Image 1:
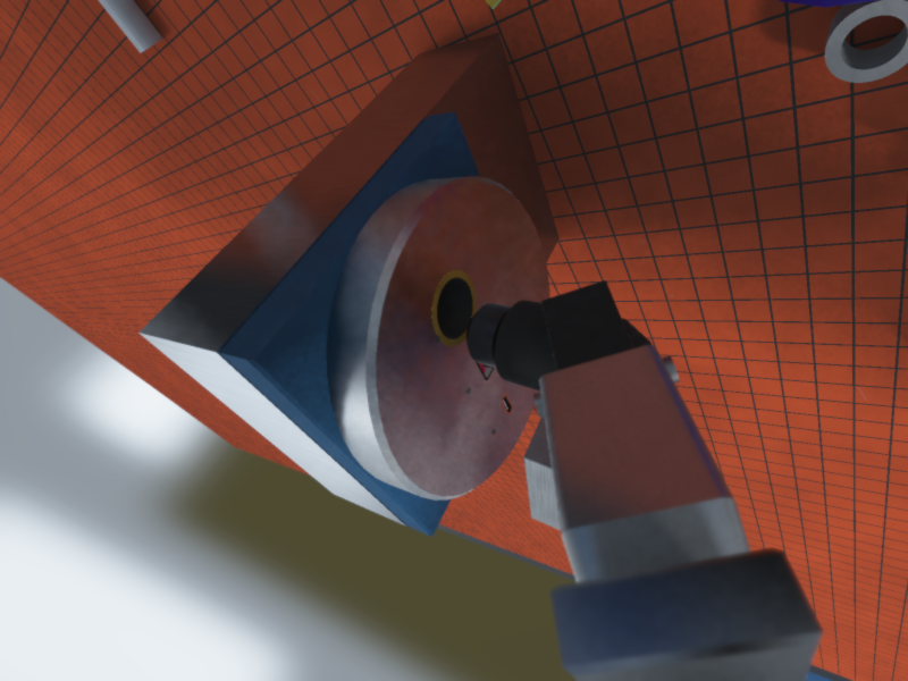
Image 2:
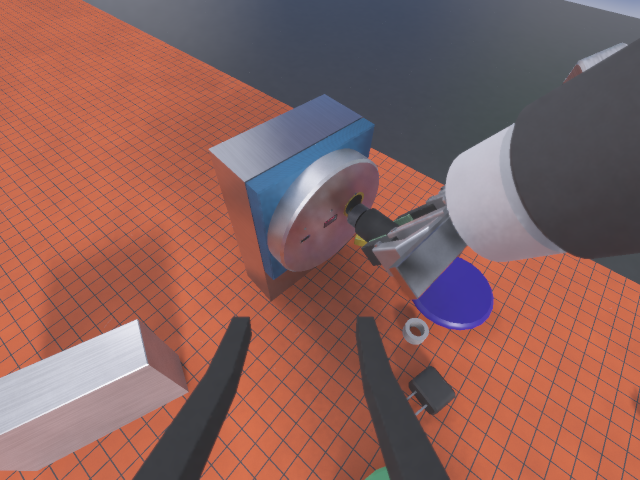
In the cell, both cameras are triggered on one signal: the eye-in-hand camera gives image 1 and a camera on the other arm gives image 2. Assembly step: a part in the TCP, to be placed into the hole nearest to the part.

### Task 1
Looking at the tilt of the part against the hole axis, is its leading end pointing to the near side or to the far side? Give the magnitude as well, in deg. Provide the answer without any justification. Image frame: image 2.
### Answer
Far side, 5 deg
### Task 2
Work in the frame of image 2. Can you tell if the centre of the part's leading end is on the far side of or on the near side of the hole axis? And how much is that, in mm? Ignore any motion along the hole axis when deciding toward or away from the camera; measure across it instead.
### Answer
Near side, 5.9 mm
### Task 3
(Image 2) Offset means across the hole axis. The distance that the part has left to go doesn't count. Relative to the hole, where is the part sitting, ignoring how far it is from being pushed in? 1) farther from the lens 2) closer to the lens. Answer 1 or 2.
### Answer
2
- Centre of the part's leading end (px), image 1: (478, 331)
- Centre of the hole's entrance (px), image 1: (455, 308)
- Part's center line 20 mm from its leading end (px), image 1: (536, 345)
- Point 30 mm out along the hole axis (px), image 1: (545, 318)
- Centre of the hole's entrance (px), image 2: (353, 204)
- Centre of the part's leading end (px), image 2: (353, 211)
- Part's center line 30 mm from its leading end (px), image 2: (381, 233)
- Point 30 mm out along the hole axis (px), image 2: (382, 226)
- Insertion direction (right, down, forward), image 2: [-0.68, -0.60, 0.42]
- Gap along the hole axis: 6.2 mm
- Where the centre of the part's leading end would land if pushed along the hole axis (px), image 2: (347, 207)
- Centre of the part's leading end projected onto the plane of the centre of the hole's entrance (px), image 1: (462, 329)
